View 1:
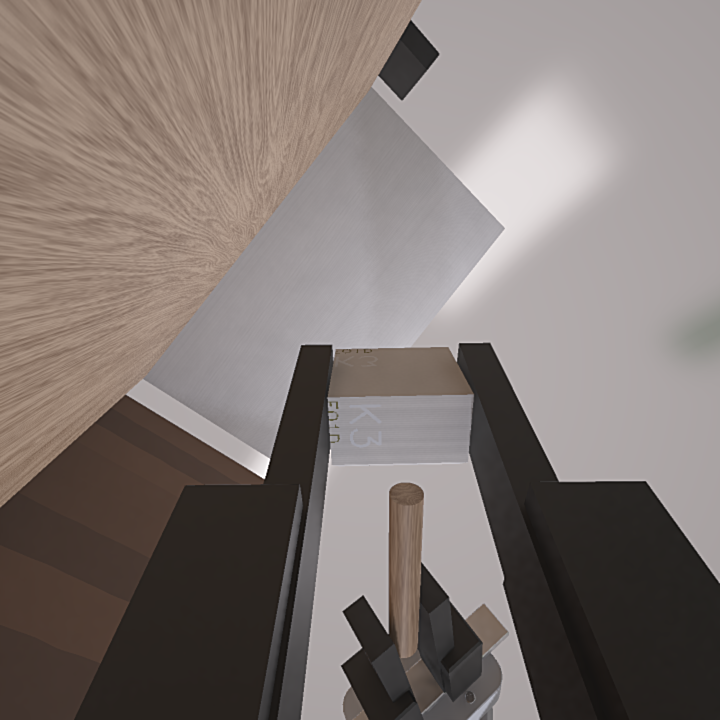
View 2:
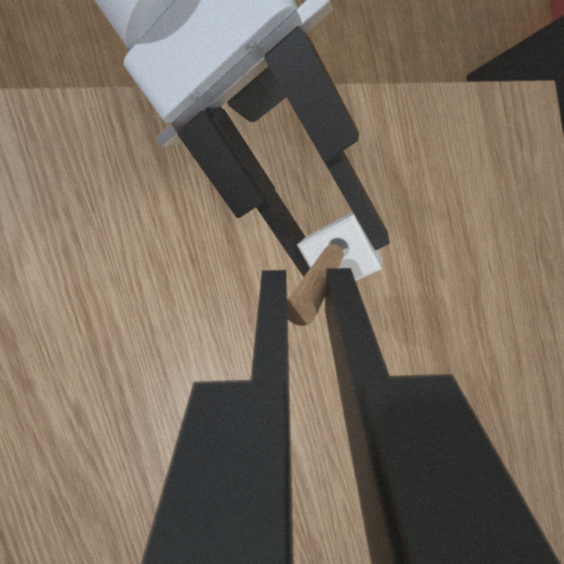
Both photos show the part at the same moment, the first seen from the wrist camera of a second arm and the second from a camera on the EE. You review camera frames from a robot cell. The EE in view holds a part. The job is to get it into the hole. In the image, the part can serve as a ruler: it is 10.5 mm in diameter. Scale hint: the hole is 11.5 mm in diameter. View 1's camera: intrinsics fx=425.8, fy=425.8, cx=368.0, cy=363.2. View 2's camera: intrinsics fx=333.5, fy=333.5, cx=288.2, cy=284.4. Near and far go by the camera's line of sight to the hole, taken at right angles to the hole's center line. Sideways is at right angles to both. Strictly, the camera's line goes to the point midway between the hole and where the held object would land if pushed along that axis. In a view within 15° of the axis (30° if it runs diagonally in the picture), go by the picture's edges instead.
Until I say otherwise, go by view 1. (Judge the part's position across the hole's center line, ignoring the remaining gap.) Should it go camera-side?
No.
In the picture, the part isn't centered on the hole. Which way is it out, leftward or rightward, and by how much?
Rightward, 1.2 mm
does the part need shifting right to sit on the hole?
no
